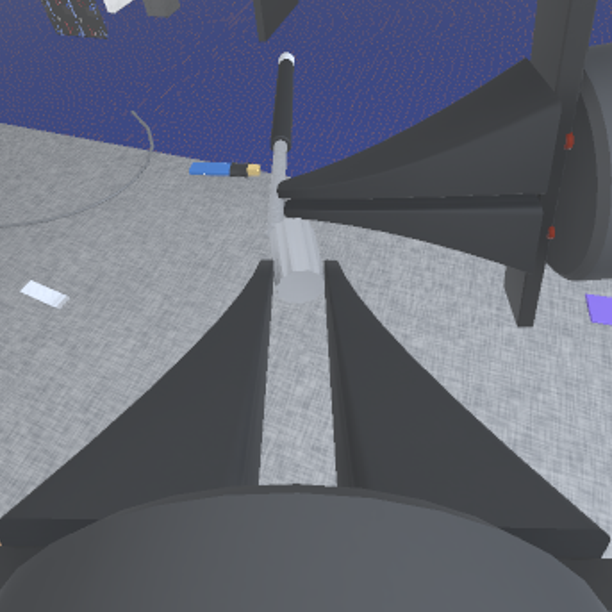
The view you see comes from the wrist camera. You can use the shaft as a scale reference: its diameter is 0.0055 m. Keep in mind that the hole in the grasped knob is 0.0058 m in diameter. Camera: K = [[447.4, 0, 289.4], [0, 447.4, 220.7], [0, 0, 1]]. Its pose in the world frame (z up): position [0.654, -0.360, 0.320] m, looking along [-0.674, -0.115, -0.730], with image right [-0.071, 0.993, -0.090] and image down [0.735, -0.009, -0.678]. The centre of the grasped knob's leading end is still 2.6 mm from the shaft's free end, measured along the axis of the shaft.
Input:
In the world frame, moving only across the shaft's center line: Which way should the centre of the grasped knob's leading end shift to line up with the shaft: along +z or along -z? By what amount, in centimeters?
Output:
-z, 0.13 cm
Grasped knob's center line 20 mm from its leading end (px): (300, 281)
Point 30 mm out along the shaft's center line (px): (269, 303)
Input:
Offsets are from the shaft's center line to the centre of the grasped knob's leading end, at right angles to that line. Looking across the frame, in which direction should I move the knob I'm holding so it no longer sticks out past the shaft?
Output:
To the left.
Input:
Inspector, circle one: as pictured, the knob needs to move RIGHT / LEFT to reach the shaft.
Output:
Left
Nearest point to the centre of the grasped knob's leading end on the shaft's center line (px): (274, 238)
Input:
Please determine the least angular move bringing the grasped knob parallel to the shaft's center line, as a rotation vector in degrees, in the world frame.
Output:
[1, -2, -7]
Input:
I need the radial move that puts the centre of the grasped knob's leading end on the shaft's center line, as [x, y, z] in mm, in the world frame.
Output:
[0.5, -5.9, -1.3]
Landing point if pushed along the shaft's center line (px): (292, 229)
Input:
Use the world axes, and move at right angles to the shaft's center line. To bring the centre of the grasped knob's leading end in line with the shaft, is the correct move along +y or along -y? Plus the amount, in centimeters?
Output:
-y, 0.59 cm
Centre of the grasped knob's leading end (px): (291, 234)
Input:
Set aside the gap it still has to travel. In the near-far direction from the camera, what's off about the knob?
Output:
It's too near the camera.
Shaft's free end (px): (274, 233)
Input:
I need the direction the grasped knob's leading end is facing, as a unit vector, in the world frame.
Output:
[-0.98, -0.19, -0.10]
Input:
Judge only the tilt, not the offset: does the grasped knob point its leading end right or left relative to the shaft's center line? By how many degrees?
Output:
Left, 7.7 deg
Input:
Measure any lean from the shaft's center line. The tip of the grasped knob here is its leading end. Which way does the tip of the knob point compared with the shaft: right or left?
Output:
Left
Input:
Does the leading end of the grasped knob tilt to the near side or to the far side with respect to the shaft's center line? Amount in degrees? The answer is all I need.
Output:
Near side, 1.0 deg
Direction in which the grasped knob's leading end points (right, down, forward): [-0.11, -0.65, 0.75]
